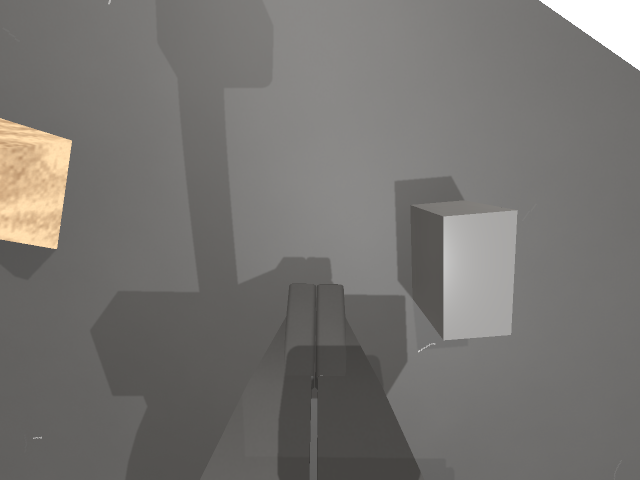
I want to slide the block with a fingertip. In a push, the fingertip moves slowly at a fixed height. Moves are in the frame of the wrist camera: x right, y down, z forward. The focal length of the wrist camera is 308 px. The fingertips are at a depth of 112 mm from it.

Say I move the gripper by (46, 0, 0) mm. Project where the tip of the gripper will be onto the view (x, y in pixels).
(441, 292)

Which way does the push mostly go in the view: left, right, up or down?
right

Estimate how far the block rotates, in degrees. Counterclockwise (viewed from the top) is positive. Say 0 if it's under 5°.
42

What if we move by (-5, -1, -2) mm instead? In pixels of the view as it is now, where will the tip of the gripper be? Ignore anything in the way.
(302, 290)
